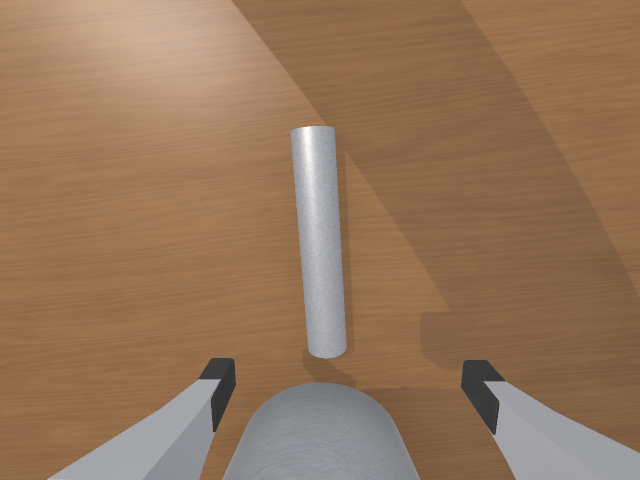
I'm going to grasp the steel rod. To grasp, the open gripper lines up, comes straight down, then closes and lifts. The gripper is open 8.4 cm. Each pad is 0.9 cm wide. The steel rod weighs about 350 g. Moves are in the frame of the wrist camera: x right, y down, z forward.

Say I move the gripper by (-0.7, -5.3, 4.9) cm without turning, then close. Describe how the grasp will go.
It's held firmly, and lifts cleanly.

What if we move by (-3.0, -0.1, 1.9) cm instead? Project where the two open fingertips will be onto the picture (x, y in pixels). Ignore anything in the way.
(179, 350) and (372, 352)

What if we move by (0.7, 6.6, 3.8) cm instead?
(271, 471) and (440, 473)

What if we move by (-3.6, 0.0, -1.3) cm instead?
(117, 389) and (371, 391)

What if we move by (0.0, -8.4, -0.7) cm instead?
(229, 141) and (471, 141)

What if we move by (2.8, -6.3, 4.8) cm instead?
(312, 214) and (470, 215)

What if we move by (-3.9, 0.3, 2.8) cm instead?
(168, 353) and (348, 354)
